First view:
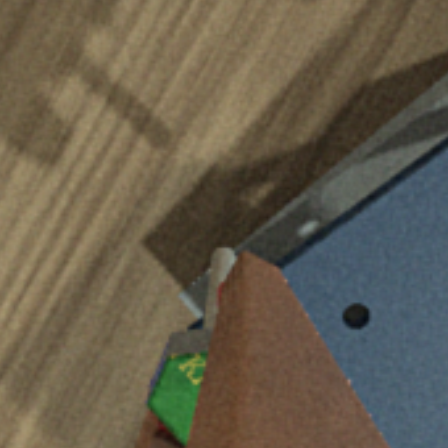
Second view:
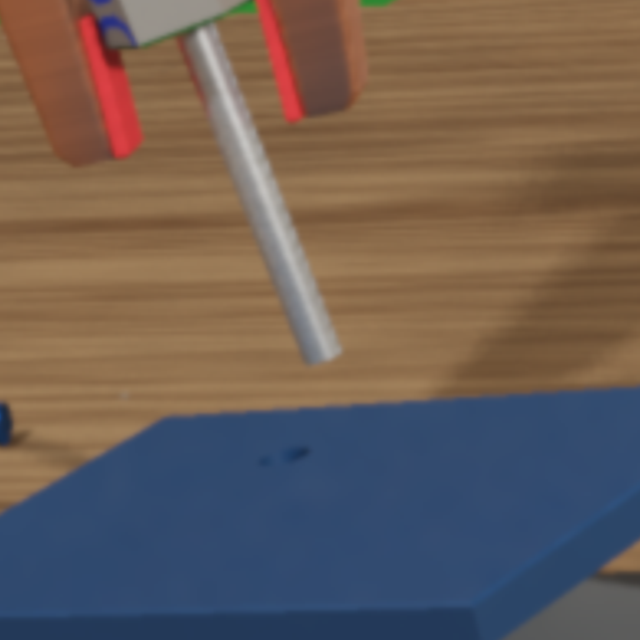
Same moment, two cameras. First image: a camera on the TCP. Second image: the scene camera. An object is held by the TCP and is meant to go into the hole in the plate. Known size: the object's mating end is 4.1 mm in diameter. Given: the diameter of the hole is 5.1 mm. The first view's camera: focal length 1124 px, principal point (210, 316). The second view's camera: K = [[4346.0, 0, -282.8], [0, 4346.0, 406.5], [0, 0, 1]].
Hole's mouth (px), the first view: (356, 316)
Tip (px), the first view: (223, 257)
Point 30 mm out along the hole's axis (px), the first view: (379, 393)
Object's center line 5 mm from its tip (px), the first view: (222, 270)
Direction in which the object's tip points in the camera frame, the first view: [0.06, -0.49, 0.87]
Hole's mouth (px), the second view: (284, 456)
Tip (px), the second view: (323, 357)
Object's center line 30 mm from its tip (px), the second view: (216, 86)
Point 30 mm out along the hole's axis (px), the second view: (207, 161)
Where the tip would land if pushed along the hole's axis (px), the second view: (328, 379)
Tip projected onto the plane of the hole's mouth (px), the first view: (223, 252)
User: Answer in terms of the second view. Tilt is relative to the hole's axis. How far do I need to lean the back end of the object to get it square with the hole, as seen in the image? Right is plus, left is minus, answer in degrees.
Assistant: 7°
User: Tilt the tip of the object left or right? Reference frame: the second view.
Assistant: Left
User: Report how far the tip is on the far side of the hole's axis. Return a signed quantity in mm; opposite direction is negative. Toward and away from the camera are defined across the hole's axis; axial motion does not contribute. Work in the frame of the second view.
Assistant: 26.0
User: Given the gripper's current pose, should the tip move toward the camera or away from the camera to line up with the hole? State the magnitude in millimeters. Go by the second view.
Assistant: Toward, 26.0 mm
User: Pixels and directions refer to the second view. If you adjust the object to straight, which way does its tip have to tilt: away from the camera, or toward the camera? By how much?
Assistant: Away from the camera, 2 degrees
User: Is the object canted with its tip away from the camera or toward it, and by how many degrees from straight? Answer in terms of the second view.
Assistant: Tip toward the camera, 2°
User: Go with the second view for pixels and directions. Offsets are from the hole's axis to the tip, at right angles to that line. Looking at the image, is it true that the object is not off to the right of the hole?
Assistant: No
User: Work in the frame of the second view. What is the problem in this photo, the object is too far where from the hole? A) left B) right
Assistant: B
